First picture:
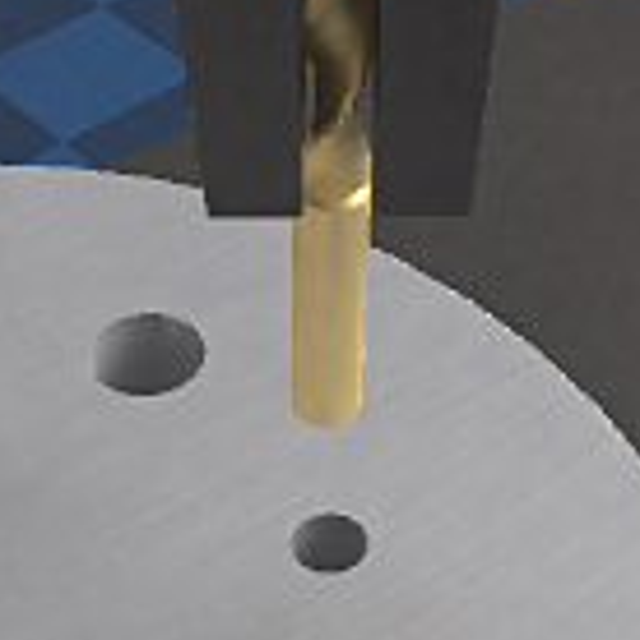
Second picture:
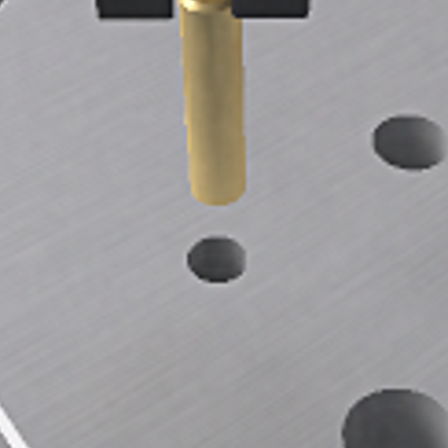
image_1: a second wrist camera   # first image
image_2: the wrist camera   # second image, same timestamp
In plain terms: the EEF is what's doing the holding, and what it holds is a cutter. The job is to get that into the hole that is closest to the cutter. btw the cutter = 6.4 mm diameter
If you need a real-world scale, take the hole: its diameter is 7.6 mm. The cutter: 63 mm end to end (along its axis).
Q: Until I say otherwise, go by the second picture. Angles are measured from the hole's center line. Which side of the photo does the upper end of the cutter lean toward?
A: The left.

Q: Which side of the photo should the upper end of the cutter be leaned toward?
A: The right.

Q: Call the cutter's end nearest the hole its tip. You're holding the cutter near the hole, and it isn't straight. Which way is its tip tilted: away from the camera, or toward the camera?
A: toward

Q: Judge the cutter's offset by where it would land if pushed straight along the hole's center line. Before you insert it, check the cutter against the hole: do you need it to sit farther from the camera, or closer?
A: Farther

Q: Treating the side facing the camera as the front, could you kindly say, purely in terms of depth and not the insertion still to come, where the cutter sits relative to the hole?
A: In front of it

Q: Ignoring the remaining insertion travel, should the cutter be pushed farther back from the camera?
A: Yes.
